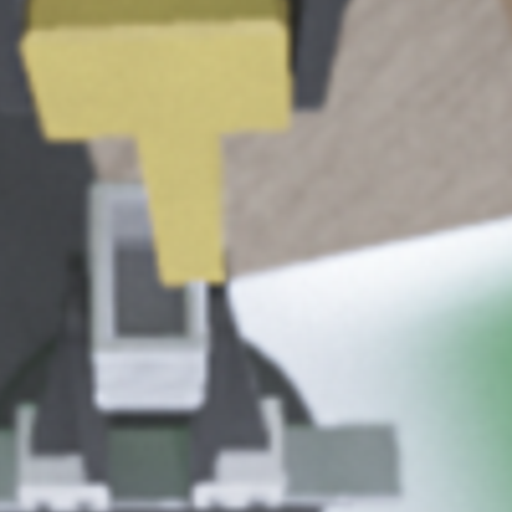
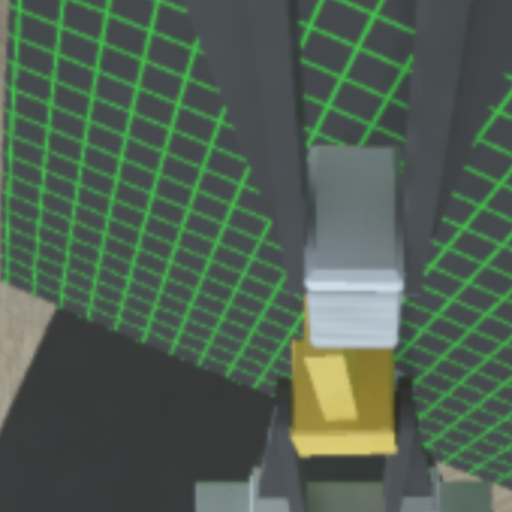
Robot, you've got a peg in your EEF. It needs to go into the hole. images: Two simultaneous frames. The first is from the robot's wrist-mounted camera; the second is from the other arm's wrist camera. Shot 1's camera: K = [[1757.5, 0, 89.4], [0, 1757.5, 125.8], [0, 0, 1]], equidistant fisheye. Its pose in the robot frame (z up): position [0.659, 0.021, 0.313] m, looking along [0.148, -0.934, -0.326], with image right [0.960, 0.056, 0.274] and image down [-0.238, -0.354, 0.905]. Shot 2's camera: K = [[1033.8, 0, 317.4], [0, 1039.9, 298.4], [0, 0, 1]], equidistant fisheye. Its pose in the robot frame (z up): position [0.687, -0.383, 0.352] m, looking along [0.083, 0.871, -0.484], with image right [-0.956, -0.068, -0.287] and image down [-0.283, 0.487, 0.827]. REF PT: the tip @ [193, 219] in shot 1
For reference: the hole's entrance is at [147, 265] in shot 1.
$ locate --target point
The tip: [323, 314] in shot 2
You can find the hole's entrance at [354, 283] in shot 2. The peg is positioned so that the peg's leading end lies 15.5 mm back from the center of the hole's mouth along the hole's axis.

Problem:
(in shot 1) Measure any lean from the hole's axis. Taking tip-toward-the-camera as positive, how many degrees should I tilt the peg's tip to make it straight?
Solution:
-3 degrees

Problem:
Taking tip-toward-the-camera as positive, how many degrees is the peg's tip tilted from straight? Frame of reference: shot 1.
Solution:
3 degrees

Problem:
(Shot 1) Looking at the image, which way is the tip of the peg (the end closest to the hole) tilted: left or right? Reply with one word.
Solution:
right

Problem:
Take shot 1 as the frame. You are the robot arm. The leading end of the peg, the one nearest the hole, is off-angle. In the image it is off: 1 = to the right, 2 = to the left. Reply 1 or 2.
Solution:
1

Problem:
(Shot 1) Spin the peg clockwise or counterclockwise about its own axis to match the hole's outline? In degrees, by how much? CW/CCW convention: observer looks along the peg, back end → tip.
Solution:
1° counterclockwise
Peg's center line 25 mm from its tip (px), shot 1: [181, 131]
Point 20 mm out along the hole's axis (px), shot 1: [146, 212]
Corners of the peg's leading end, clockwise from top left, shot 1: [162, 159], [221, 157], [224, 281], [163, 283]
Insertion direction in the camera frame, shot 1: [0.04, 0.42, 0.91]
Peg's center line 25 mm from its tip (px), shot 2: [333, 354]
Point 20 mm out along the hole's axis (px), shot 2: [353, 326]
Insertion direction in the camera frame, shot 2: [-0.02, -0.42, -0.90]
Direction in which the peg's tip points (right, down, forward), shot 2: [-0.10, -0.38, -0.92]
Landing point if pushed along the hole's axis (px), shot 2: [322, 280]
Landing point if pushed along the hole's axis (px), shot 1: [190, 260]

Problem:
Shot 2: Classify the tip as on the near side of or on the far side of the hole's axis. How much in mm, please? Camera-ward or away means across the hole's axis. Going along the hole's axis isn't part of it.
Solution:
0.8 mm to the far side
